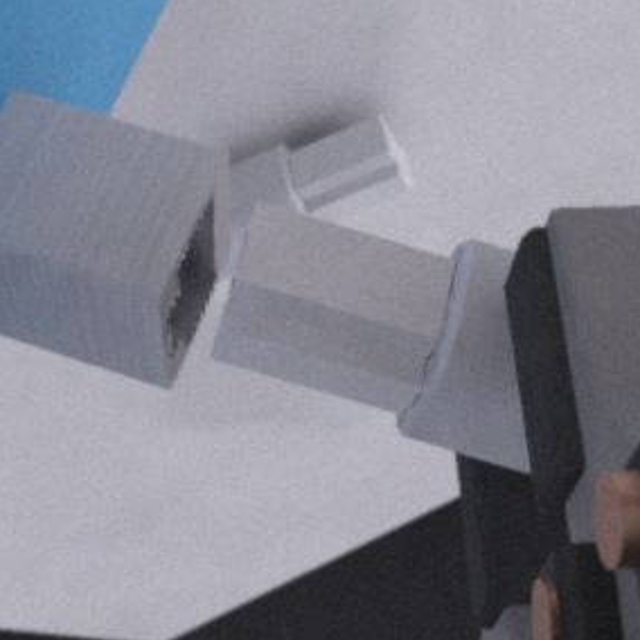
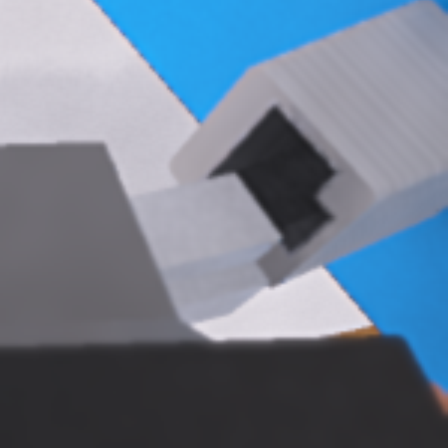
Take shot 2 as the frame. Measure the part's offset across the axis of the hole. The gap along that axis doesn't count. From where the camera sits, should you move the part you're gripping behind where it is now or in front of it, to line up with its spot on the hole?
In front
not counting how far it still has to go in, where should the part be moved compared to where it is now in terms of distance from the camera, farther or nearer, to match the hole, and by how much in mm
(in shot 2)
nearer, 4 mm
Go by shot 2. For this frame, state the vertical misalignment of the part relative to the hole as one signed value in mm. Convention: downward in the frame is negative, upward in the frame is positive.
-3 mm
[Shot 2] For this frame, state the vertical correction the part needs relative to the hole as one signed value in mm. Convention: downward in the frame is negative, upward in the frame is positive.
+3 mm
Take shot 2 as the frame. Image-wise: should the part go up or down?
Up
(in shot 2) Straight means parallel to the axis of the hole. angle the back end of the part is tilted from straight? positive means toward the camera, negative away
+6.6°
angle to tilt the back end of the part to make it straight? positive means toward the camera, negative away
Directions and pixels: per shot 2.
-6.6°
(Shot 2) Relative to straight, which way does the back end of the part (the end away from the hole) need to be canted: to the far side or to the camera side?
Far side
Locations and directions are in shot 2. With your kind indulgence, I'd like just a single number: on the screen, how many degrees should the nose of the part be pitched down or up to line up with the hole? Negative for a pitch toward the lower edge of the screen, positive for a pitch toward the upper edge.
+7.9°
